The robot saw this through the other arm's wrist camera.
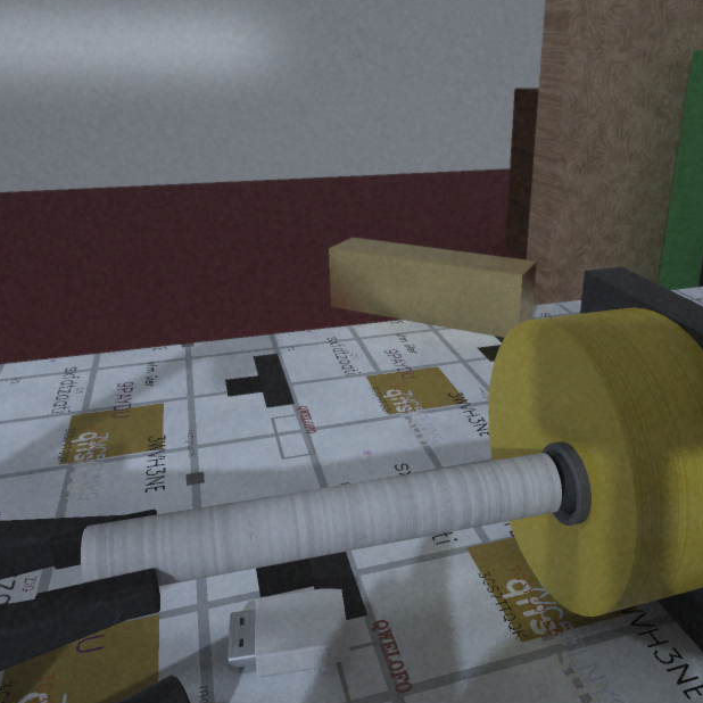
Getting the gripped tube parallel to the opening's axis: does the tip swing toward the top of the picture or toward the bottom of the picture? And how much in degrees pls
up, 1.3°

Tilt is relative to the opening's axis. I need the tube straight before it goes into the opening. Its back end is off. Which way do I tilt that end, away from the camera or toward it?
Toward the camera.

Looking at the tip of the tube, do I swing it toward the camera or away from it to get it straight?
Away

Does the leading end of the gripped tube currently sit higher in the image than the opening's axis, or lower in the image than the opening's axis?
higher

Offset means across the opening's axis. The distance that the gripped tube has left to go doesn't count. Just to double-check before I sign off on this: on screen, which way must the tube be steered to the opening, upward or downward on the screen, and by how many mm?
Downward, 1 mm
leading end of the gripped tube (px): (547, 482)
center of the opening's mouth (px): (558, 484)
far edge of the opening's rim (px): (545, 486)
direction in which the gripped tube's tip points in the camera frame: [0.96, -0.10, 0.27]
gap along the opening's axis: 2 mm
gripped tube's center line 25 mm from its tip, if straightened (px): (472, 497)
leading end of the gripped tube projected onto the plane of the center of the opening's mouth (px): (554, 481)
